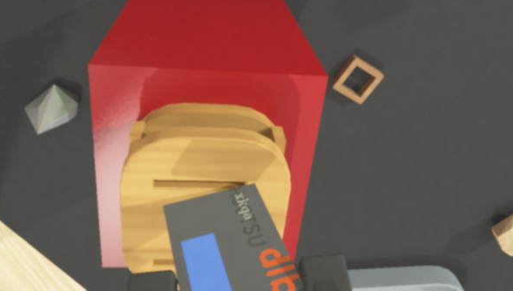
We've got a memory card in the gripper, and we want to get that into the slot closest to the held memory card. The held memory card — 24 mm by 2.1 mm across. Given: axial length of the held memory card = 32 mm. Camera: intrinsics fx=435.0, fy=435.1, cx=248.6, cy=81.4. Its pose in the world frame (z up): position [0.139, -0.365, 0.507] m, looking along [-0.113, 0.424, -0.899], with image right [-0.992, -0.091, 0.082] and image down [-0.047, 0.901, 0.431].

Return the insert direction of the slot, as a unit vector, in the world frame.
[0.00, 0.00, -1.00]

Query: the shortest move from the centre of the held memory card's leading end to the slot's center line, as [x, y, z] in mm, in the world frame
[2.7, -0.2, 0.0]

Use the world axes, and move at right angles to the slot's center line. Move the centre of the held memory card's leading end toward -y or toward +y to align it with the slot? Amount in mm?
0 mm

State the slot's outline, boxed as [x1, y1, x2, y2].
[152, 180, 246, 190]

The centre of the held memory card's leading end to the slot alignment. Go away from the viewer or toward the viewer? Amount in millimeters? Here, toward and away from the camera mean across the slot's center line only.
0 mm

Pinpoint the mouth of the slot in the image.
(199, 185)

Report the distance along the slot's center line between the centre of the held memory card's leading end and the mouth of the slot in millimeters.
4 mm

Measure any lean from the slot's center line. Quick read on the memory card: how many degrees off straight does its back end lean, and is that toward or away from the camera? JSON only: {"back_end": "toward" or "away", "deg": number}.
{"back_end": "away", "deg": 3}

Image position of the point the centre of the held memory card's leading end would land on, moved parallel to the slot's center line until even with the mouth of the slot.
(210, 186)

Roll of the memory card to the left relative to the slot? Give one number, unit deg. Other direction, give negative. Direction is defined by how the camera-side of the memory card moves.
+8

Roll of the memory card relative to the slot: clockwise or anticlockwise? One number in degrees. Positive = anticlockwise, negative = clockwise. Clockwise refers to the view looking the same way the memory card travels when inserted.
+8

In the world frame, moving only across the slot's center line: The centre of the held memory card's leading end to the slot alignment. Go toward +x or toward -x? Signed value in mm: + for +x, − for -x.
+3

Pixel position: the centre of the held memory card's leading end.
(210, 196)

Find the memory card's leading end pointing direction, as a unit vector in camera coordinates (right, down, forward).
[-0.31, -0.46, 0.83]

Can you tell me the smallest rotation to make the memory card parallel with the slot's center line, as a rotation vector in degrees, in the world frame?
[2, 13, 0]
